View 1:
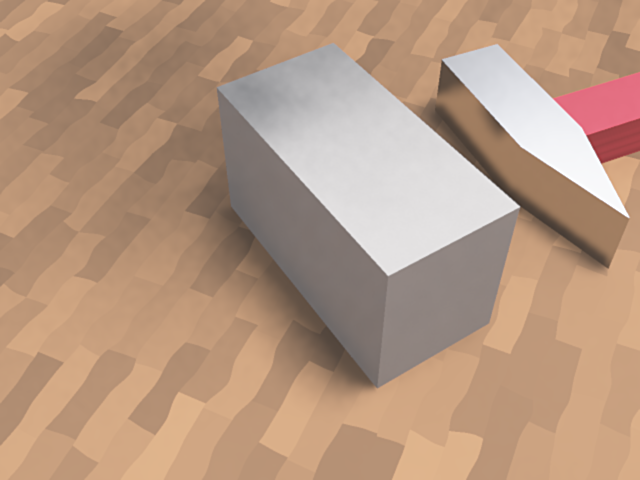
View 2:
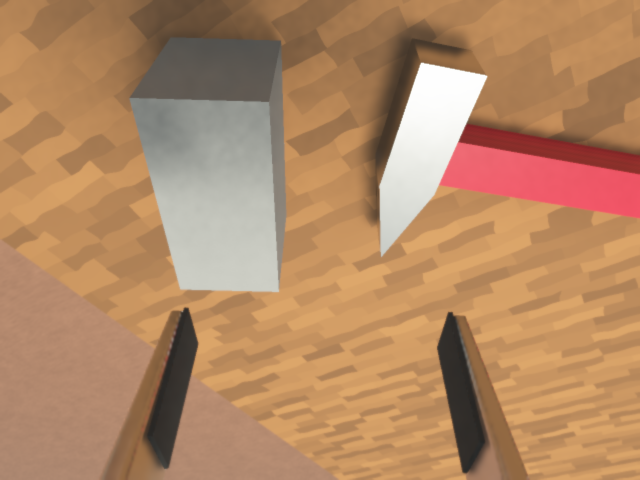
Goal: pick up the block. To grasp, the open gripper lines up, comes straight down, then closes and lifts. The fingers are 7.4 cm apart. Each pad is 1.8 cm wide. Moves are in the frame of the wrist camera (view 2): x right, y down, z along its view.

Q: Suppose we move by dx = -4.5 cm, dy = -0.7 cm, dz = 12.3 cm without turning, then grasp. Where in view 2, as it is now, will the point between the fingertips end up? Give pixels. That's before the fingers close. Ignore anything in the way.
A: (238, 274)

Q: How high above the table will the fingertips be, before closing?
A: 3.6 cm

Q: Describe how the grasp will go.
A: The fingers miss it, and close on air.
